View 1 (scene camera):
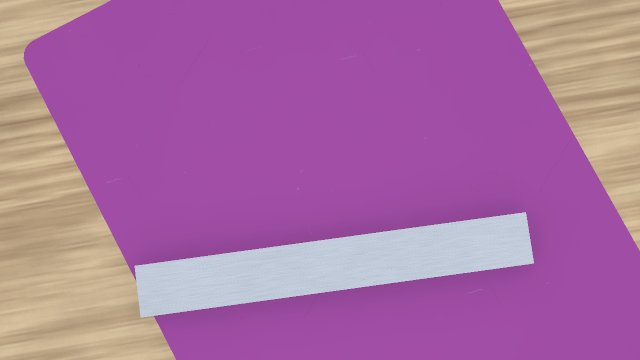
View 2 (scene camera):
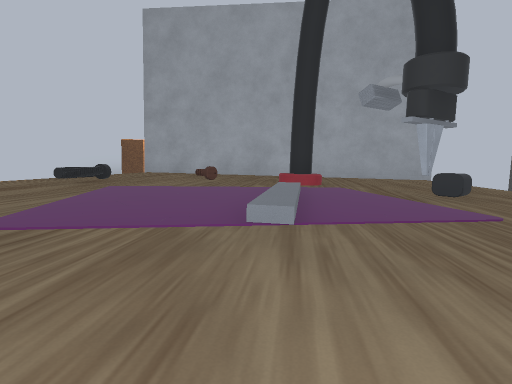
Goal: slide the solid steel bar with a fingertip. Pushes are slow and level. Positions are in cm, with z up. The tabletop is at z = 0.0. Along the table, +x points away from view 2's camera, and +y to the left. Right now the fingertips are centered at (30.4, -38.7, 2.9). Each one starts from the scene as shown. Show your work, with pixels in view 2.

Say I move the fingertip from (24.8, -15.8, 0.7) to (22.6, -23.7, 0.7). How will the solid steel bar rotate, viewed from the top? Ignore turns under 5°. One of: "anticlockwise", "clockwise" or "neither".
Center of mass: (283, 195)
Path: (255, 191) to (327, 195)
Looking along the push, its line passes 0.8 cm left of the center of mass.
Pushing on the left turns it clockwise.
Answer: clockwise

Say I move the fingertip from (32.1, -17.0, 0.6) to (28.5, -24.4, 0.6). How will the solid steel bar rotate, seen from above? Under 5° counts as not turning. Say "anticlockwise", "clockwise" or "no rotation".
Center of mass: (283, 195)
Path: (264, 187) to (322, 191)
Looking along the push, its line passes 7.3 cm left of the center of mass.
Pushing on the left turns it clockwise.
Answer: clockwise
